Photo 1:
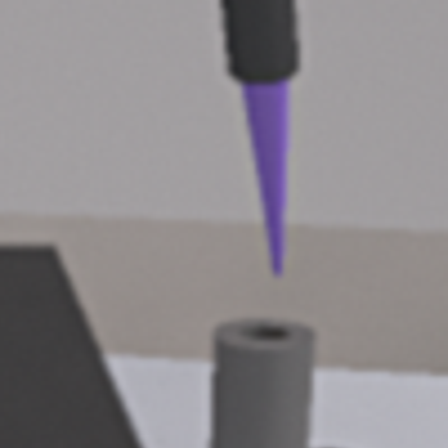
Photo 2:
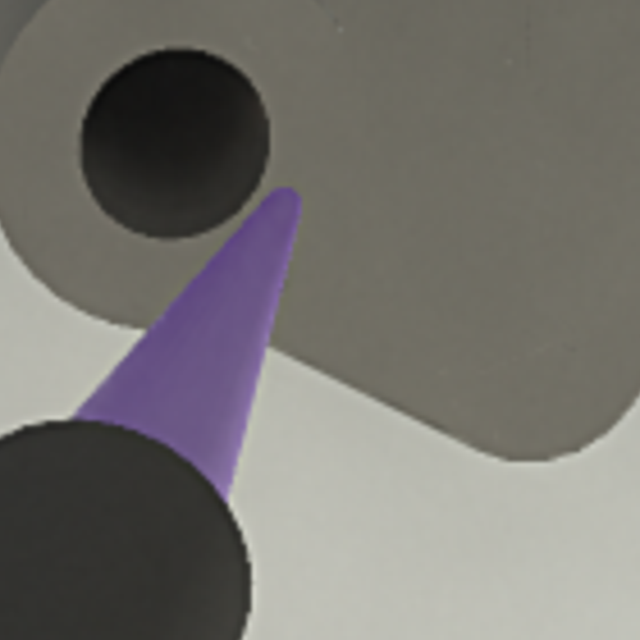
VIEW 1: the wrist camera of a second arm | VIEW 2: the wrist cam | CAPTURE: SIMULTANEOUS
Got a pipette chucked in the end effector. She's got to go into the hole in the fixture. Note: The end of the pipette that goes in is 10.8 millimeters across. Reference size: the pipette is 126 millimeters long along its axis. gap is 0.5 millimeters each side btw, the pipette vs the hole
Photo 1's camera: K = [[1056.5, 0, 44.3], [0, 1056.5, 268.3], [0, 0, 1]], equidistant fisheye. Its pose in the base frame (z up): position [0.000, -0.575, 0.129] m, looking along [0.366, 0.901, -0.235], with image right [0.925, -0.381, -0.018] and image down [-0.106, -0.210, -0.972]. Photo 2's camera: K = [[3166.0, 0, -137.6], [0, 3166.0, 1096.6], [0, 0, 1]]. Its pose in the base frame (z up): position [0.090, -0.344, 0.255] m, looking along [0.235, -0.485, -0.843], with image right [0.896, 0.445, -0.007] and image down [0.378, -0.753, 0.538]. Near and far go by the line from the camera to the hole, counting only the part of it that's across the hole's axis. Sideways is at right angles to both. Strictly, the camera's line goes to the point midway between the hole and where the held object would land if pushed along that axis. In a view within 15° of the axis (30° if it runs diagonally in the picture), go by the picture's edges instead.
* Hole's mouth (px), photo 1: [264, 333]
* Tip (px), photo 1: [277, 274]
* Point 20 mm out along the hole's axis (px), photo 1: [267, 246]
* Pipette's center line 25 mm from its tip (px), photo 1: [271, 173]
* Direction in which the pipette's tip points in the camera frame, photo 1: [0.15, 0.87, 0.47]
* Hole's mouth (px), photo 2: [174, 145]
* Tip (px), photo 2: [284, 204]
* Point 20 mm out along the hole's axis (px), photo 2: [201, 246]
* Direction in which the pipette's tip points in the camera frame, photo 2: [0.29, -0.57, 0.77]
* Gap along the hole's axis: 13 mm
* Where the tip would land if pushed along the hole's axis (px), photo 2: [262, 142]
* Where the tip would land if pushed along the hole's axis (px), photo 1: [275, 327]

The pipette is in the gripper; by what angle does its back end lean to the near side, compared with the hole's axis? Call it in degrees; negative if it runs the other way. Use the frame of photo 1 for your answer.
+16.3

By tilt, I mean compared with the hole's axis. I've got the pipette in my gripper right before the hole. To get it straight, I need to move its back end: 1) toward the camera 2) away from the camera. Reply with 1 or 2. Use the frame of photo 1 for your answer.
2

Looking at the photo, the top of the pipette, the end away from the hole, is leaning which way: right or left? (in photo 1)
left

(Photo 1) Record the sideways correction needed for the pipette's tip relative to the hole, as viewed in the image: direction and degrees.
Left, 4.5°

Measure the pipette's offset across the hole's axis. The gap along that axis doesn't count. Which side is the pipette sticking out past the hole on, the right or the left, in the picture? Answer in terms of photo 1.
right

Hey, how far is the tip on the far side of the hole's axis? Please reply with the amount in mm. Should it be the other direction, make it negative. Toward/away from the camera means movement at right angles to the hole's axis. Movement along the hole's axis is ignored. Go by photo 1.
+5

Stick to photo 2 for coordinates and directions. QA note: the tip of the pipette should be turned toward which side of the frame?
Left
